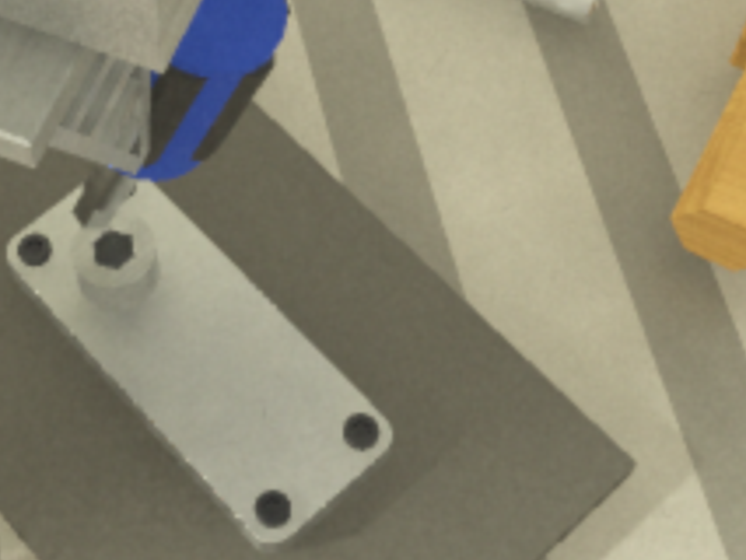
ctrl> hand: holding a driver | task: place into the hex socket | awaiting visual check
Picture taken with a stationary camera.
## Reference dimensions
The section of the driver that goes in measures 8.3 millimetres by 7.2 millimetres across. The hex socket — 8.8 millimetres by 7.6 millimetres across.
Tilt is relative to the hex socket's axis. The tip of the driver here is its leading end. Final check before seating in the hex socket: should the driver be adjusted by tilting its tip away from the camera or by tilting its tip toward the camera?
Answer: It should be adjusted by tilting its tip 7° toward the camera.
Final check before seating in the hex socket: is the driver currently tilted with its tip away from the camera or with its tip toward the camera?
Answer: It is tilted with its tip 7° away from the camera.
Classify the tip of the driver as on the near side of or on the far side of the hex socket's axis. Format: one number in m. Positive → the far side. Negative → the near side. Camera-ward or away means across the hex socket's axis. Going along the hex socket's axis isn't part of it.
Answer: 0.0023
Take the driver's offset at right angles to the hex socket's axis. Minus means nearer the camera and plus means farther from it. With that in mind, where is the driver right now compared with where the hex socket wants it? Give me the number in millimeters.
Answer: +2.3 mm
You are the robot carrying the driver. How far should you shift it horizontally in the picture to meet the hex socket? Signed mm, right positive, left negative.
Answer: +2.6 mm
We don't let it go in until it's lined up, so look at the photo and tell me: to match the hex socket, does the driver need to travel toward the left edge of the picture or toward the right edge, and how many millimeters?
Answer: Toward the right edge, 2.6 mm
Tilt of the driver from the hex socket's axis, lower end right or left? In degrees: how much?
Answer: 17° left
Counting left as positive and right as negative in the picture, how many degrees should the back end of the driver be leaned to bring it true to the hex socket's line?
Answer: 17°
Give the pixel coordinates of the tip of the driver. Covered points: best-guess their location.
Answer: (92, 213)
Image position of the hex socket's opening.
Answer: (113, 248)
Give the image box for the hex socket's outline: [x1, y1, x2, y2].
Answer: [92, 229, 134, 267]
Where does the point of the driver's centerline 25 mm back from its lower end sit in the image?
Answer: (124, 156)
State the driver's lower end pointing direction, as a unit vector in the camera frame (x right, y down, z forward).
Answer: [-0.26, 0.45, 0.85]
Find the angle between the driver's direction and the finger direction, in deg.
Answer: 18
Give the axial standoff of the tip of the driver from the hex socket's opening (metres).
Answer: 0.0115
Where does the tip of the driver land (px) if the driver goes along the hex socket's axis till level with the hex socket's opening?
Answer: (98, 240)
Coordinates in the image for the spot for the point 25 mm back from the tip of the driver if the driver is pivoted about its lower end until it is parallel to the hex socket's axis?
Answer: (79, 147)
